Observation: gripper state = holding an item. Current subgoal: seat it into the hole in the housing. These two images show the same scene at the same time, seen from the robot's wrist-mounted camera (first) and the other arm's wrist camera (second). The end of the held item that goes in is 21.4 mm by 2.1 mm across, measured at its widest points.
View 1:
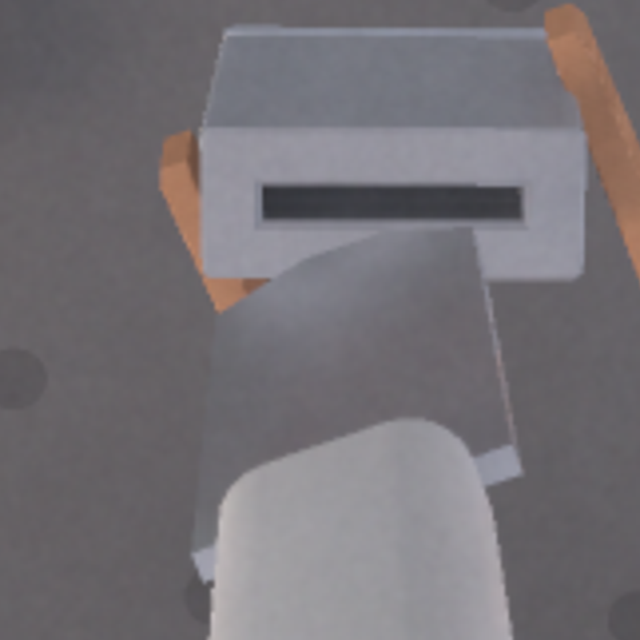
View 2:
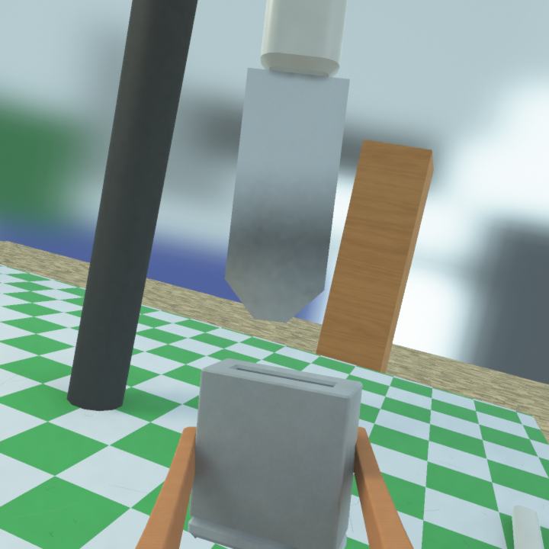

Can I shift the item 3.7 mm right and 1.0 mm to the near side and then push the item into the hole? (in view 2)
No. Roll the item 20° clockwise, as seen from its back end. Then make that move, and slide it straight in.
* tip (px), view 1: (347, 250)
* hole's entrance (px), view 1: (393, 205)
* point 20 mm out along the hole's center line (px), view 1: (393, 282)
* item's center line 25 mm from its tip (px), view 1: (351, 359)
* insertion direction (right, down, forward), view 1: [-0.02, -0.30, 0.95]
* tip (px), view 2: (270, 320)
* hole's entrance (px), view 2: (282, 375)
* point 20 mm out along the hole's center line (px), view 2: (290, 283)
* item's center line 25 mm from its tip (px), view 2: (283, 205)
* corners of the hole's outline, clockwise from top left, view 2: (231, 367), (237, 365), (334, 382), (330, 386)
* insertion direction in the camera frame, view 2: [-0.09, 0.99, 0.06]
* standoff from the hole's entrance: 11.4 mm
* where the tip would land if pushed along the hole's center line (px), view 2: (265, 372)
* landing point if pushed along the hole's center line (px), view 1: (348, 208)
